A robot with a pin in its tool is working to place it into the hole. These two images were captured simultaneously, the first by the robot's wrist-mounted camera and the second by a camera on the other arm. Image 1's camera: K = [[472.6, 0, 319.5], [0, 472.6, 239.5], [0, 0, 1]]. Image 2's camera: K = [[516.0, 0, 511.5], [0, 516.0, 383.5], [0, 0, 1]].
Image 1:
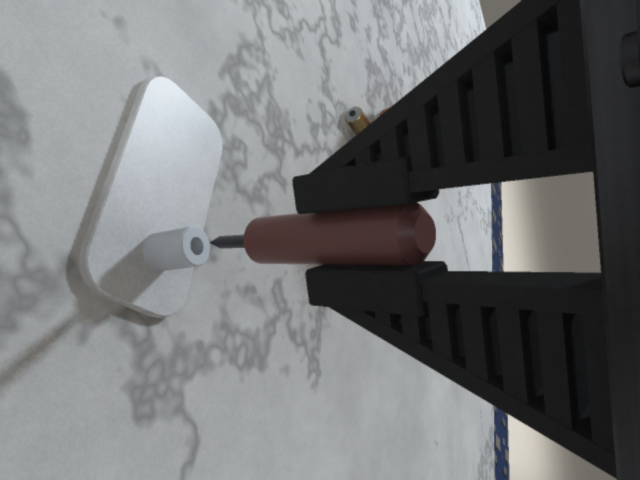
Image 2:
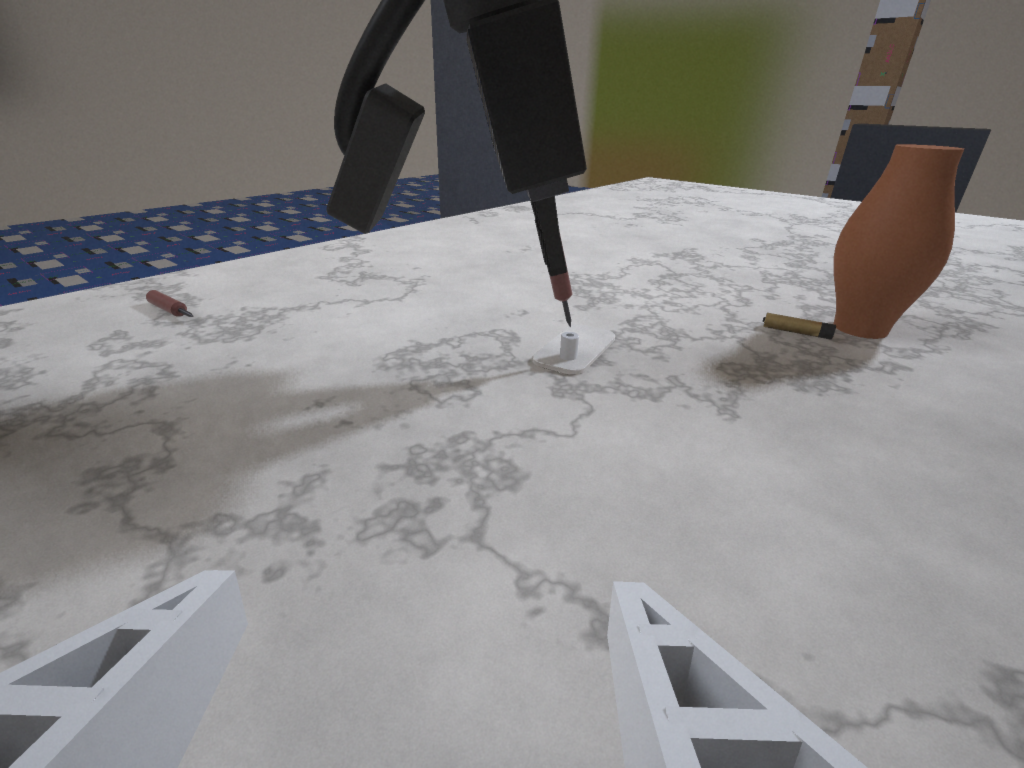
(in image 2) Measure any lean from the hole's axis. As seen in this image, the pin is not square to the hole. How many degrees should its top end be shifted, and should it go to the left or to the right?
14.9 degrees, to the right
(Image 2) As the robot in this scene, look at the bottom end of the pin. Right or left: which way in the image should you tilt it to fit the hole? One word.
left
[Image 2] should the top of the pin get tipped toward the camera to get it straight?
no
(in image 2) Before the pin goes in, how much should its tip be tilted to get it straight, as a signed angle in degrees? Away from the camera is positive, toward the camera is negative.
-6.3°
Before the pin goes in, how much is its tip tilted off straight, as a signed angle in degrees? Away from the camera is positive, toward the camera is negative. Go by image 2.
+6.3°
